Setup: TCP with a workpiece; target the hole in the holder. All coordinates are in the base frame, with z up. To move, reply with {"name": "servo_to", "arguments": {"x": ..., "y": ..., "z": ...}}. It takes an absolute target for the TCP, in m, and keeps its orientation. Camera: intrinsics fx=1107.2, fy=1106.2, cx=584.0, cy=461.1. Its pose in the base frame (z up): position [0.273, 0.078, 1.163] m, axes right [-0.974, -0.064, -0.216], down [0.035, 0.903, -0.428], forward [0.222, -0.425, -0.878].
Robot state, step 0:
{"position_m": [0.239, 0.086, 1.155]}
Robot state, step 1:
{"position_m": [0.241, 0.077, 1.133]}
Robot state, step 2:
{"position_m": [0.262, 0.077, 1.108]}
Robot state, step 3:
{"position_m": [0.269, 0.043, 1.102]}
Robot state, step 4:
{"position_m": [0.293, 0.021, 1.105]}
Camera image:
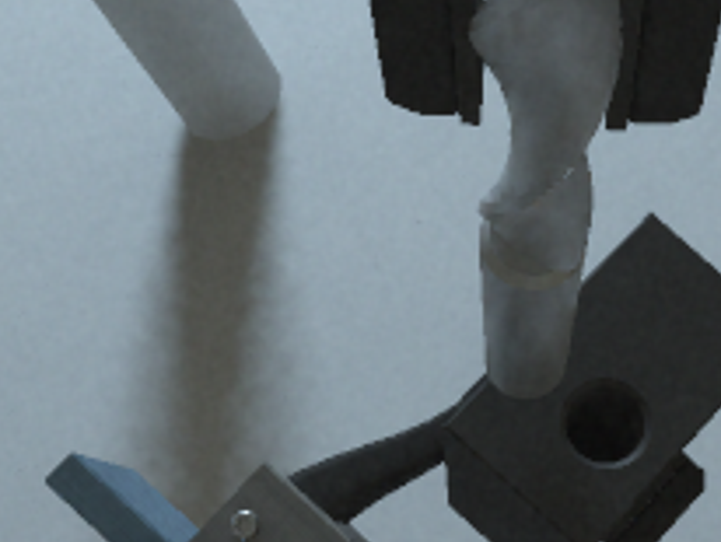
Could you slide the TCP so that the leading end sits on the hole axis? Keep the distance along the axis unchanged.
{"name": "servo_to", "arguments": {"x": 0.283, "y": 0.026, "z": 1.100}}
